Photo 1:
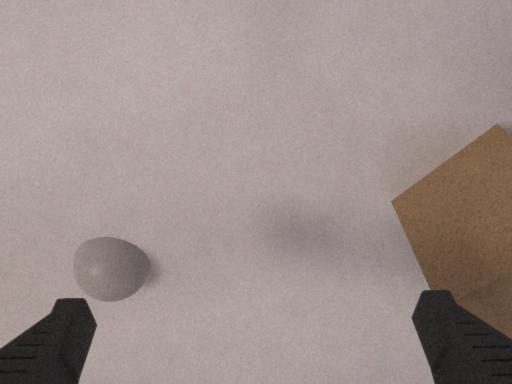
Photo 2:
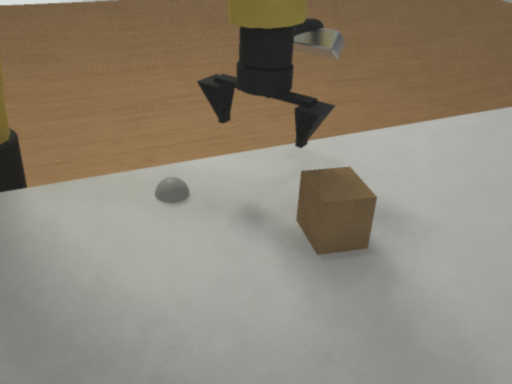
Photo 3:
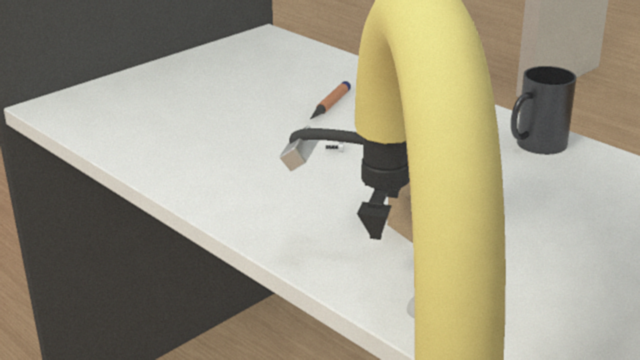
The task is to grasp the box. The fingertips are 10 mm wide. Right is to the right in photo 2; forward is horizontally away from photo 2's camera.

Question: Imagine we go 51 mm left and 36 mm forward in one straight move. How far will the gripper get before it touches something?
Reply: All the way
